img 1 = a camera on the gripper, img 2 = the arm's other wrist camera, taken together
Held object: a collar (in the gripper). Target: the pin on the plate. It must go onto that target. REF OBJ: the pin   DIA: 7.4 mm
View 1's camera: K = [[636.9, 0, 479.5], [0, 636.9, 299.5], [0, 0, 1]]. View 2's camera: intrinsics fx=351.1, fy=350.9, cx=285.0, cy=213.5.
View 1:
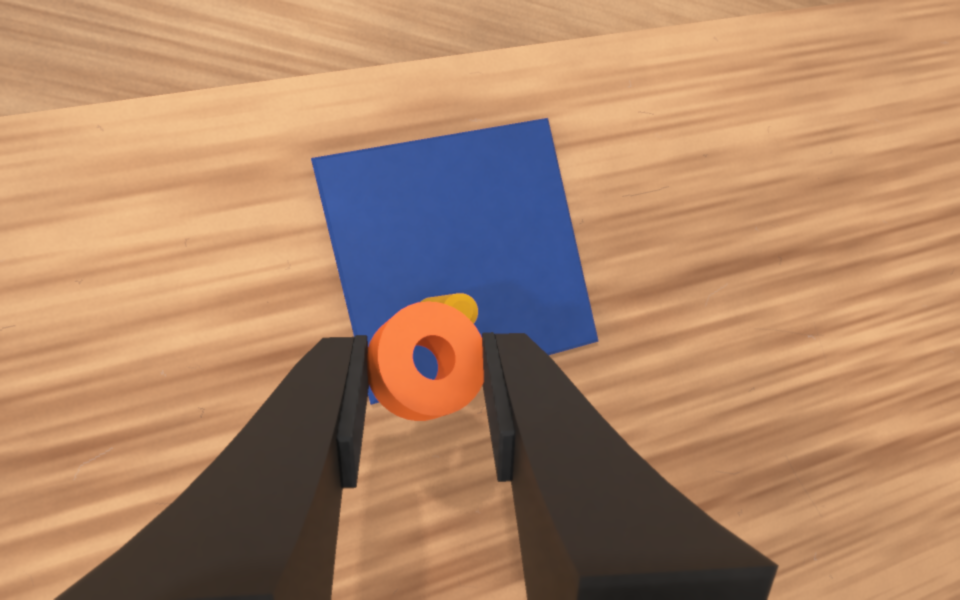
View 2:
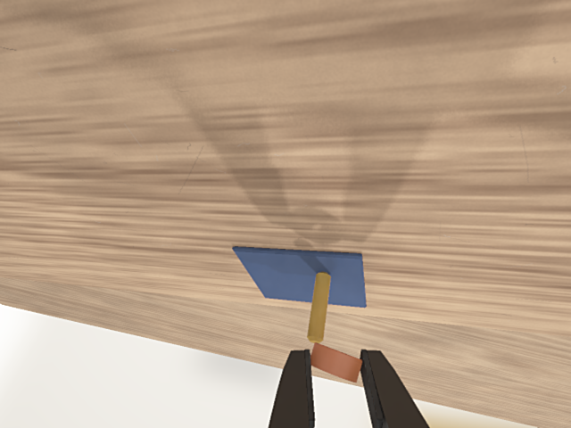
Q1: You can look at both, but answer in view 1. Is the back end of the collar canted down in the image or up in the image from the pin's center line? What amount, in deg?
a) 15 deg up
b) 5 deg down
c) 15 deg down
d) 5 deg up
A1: a
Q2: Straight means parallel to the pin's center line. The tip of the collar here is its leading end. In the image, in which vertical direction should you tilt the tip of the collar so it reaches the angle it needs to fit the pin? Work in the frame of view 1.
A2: Up
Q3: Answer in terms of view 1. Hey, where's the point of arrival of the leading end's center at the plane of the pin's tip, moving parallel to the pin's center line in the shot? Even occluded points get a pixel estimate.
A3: (414, 364)
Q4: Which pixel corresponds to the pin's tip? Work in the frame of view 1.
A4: (462, 311)
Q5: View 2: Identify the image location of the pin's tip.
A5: (314, 342)
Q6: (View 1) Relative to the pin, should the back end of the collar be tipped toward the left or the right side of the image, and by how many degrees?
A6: Toward the left side, 10 degrees
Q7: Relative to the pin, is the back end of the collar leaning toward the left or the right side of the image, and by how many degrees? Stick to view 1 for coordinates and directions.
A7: Toward the right side, 10 degrees
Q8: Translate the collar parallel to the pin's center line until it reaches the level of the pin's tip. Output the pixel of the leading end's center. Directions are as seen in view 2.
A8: (339, 340)
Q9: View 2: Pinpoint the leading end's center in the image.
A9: (338, 350)
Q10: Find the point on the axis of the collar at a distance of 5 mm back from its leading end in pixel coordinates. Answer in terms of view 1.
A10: (427, 361)
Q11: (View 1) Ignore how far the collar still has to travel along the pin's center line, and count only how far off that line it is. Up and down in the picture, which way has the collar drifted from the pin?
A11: Down
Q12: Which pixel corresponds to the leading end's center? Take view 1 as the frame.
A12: (418, 366)
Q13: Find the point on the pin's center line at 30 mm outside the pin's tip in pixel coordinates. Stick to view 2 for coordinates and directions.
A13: (304, 419)
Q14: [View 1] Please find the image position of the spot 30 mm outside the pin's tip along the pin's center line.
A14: (509, 310)
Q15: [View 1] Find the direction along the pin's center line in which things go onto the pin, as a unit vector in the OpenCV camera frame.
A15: [-0.27, 0.02, 0.96]
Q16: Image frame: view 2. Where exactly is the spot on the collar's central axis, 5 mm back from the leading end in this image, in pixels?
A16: (334, 363)
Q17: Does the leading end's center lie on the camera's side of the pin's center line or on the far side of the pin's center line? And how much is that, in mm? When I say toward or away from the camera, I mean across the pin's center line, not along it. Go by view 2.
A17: 9.4 mm to the camera's side
